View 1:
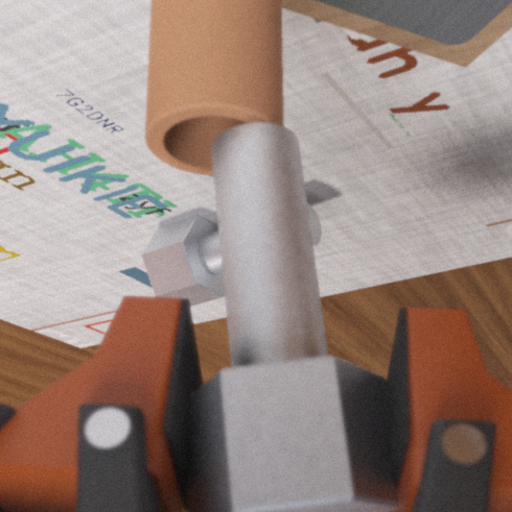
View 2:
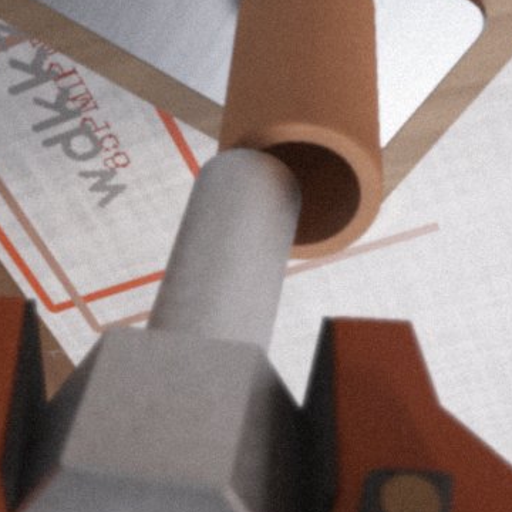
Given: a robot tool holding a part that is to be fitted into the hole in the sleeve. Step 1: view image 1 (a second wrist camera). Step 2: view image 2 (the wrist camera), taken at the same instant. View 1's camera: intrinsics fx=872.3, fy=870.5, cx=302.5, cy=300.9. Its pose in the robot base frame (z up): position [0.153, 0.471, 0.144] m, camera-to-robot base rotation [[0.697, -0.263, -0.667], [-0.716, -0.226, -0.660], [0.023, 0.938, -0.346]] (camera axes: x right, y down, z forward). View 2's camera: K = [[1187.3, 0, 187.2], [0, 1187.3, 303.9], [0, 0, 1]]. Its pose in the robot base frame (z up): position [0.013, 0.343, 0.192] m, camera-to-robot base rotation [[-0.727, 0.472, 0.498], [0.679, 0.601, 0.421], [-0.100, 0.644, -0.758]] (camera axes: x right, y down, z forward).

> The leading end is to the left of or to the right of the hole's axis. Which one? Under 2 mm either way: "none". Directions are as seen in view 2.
Left

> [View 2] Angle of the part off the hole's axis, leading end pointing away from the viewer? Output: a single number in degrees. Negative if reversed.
-1.4

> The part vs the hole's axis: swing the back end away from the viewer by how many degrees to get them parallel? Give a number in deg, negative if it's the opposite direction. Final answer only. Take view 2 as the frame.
-1.4

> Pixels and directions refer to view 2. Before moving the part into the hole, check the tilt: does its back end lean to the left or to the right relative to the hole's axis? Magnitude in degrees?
Left, 5.6°

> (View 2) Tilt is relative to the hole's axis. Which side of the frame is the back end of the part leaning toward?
Left
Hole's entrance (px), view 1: [215, 143]
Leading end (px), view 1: [255, 147]
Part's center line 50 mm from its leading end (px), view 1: [295, 497]
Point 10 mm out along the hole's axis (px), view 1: [214, 206]
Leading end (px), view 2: [246, 194]
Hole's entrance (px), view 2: [296, 195]
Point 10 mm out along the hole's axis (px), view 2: [294, 247]
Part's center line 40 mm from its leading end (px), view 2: [176, 451]
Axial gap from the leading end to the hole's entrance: 0.8 mm
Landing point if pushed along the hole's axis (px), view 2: [247, 190]
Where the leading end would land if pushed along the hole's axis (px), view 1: [255, 142]
